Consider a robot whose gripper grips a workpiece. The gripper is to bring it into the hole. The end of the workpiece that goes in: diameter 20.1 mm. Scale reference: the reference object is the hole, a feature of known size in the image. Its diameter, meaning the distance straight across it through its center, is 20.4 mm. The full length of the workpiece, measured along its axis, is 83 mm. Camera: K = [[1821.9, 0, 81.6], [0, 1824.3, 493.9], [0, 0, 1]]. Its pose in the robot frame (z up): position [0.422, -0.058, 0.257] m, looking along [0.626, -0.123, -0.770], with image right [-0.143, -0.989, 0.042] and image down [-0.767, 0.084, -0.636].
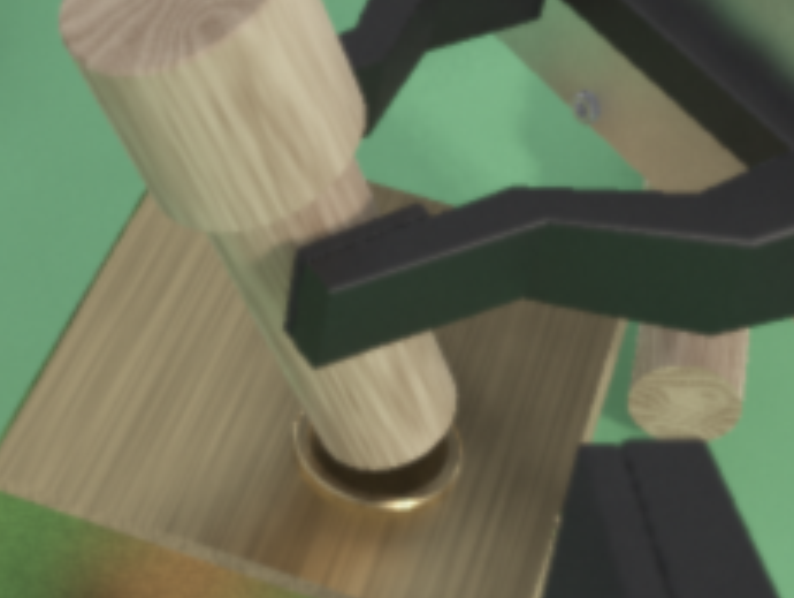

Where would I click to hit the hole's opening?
(378, 440)
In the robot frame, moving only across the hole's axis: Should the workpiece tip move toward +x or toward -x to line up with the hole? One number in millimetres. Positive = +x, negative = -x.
0.0
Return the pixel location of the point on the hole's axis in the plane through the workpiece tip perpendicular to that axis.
(386, 409)
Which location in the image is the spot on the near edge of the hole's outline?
(365, 492)
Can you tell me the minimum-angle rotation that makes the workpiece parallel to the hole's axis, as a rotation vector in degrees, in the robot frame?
[27, 1, 0]
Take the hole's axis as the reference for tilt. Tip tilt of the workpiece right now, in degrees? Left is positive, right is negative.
-24°
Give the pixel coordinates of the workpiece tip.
(386, 409)
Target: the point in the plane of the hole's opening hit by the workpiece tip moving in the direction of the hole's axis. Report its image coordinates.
(378, 440)
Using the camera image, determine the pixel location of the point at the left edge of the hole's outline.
(309, 423)
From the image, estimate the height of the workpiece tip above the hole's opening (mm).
6.6
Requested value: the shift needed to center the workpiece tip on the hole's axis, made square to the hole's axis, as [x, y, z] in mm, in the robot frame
[0.0, 0.0, 0.0]
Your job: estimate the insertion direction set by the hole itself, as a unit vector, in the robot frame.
[0.00, 0.00, -1.00]
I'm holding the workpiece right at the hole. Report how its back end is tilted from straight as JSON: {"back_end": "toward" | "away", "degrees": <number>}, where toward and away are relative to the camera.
{"back_end": "toward", "degrees": 12}
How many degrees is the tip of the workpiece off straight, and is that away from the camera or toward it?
12°, away from the camera
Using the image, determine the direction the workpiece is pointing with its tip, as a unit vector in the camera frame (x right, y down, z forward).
[0.40, 0.52, 0.75]
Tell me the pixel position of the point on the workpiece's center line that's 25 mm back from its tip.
(333, 302)
